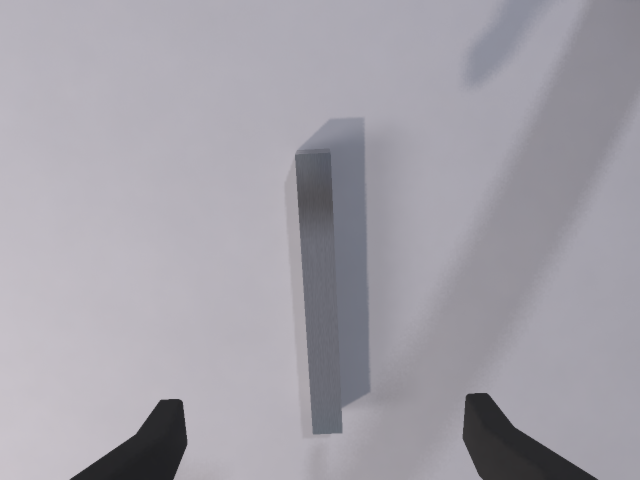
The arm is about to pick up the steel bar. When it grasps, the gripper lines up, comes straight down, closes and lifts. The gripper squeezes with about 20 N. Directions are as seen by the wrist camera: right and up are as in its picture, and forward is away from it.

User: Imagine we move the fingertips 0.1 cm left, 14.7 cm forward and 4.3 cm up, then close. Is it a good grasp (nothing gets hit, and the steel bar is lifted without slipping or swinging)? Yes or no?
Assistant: Yes

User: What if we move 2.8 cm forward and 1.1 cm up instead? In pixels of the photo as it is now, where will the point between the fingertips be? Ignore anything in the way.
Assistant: (323, 364)
